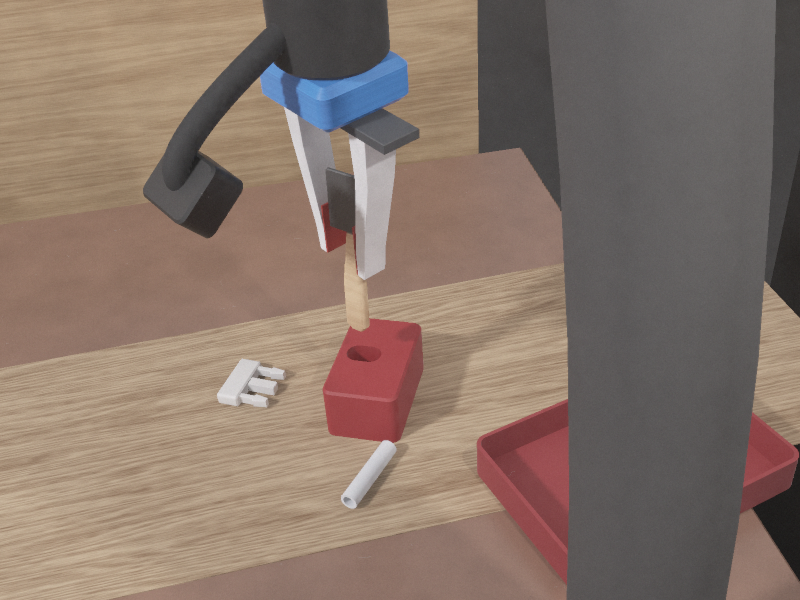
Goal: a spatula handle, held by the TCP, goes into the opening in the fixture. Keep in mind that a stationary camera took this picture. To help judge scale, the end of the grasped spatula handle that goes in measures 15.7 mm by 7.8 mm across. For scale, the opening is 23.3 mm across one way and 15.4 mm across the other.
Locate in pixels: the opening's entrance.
(364, 353)

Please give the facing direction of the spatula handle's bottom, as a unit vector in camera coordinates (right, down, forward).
[0.03, 0.80, 0.60]

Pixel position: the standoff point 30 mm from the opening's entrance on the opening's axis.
(360, 317)

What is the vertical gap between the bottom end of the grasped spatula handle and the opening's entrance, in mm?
25.9 mm

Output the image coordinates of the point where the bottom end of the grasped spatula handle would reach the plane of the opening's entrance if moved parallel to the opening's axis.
(361, 358)

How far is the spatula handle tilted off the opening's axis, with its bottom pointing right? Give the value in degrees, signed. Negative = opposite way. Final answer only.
-2

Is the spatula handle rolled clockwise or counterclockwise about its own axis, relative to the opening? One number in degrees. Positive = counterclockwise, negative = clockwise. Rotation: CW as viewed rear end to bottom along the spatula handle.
-20

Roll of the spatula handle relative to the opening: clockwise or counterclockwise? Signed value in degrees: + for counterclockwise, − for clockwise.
-20

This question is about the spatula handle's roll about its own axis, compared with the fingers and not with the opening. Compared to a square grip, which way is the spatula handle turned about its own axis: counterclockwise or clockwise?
Counterclockwise

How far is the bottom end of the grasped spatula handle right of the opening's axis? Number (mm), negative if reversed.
-1.7

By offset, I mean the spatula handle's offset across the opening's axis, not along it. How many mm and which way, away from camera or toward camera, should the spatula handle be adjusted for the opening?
5.1 mm away from the camera.

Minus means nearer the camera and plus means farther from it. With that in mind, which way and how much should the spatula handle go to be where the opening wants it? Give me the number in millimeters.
+5.1 mm

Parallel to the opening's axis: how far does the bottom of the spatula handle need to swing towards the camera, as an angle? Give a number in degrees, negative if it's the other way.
0
